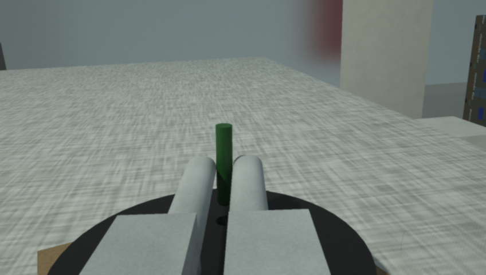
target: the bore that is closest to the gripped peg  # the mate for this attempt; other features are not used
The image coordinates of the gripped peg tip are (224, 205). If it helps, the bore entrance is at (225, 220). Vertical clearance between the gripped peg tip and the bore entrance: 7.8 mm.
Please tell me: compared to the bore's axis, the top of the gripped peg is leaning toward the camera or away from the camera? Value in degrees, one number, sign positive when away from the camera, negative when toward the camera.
-1
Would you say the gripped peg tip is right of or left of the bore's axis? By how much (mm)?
0.0 mm
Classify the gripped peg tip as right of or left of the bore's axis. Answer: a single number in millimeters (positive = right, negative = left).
0.0
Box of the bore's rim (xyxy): [215, 215, 235, 225]
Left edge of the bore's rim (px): (215, 221)
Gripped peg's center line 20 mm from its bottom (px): (224, 165)
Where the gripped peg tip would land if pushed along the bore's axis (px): (225, 220)
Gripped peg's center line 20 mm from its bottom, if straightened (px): (222, 165)
